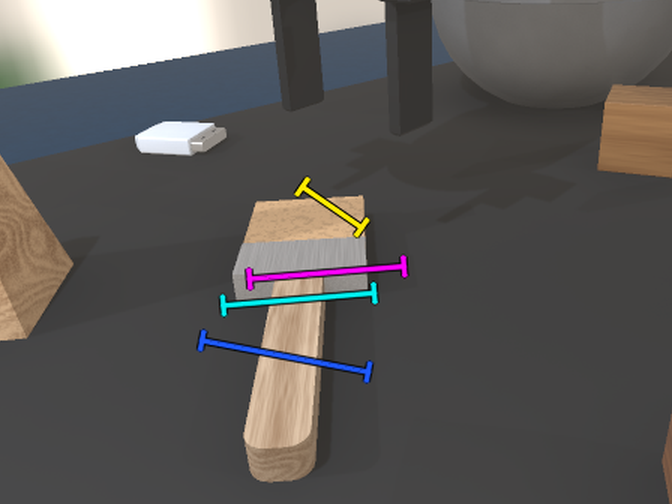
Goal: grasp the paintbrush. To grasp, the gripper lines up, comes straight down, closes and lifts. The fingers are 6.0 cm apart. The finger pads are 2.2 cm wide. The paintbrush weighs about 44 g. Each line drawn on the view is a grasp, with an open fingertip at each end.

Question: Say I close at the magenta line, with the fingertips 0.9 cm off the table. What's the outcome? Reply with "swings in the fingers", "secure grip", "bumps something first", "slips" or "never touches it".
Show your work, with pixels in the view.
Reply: Open fingertips: [249, 278] and [404, 266]
Way in: a finger hits the paintbrush at [239, 260].
Answer: bumps something first
